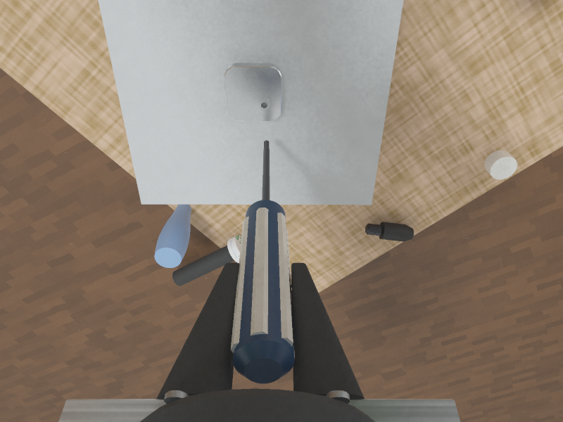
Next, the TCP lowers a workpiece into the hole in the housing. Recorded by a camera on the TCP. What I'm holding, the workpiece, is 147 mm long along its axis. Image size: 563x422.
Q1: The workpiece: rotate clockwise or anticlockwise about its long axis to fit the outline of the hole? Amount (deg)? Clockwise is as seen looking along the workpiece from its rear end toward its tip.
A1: Can't tell exactly from this view: probably between 23 deg clockwise and 17 deg anticlockwise. I'd look again from closer, or from another side.
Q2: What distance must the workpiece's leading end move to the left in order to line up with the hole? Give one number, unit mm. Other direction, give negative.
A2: 2.5
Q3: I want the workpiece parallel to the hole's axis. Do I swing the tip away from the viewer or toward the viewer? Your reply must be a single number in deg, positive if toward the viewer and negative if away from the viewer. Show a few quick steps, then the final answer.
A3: If it were straight, the workpiece would be seen about 25° from end-on
It's seen about 23° from end-on
Its rear end leans 25 - 23 = 2° toward the viewer, so its tip points away from the viewer
Answer: 2
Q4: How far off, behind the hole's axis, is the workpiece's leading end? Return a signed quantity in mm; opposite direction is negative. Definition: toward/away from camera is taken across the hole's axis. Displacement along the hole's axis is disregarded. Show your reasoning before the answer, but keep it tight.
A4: Tip at (266, 142), hole at (264, 105)
Gap along the axis ≈ 7.7 mm
Pushed straight in, it lands at (266, 136)
Its miss has a component of 31.3 px away from the viewer
Scale that way ≈ 1.72 px/mm
Offset = 31.3 / 1.72 = 18.2 mm
Answer: 18.2
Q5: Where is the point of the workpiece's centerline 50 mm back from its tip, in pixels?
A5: (266, 186)
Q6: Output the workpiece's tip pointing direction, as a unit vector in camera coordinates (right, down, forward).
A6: [-0.02, -0.53, 0.85]
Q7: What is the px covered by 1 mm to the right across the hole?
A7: 1.9
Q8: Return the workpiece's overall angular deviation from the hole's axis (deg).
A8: 2 deg
